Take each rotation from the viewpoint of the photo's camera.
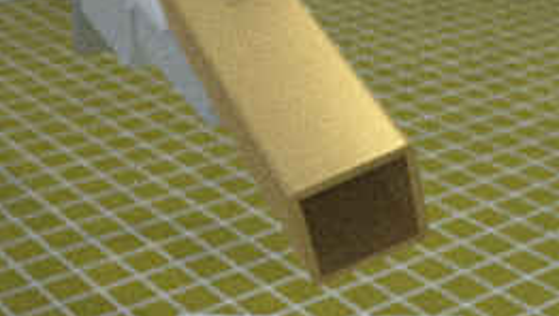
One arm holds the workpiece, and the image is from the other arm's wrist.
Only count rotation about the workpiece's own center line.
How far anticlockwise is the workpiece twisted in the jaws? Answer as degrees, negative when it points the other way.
21
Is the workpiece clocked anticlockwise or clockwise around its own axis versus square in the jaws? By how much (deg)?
Anticlockwise, 21 degrees
